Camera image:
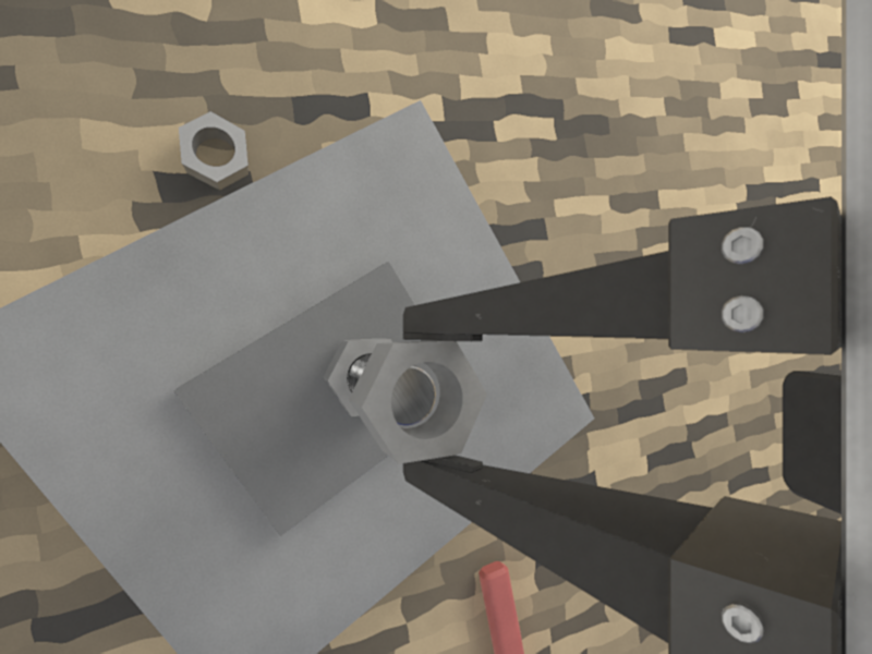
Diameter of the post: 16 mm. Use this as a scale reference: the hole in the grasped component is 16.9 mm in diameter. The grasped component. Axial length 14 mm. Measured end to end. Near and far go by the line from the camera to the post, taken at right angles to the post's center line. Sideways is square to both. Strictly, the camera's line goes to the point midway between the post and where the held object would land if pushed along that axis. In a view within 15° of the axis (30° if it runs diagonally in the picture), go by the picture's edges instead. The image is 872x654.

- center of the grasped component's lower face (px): (408, 393)
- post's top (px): (408, 395)
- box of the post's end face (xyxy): [380, 367, 434, 424]
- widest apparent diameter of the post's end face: 57 px
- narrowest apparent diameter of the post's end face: 53 px
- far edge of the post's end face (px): (431, 407)
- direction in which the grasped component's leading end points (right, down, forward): [-0.38, 0.03, 0.93]
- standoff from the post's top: 0.46 cm
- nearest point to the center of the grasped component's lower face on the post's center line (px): (413, 398)
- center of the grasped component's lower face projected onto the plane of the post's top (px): (403, 391)
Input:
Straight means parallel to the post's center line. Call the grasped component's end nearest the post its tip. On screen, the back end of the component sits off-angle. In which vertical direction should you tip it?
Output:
Down
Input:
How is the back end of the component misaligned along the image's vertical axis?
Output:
Tilted up
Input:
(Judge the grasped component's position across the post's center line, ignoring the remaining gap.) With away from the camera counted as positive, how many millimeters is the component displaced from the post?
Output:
-1.8 mm
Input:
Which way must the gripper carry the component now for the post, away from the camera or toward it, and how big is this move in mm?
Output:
Away from the camera, 1.8 mm.
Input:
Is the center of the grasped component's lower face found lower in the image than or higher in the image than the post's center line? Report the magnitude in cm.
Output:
higher, 0.05 cm
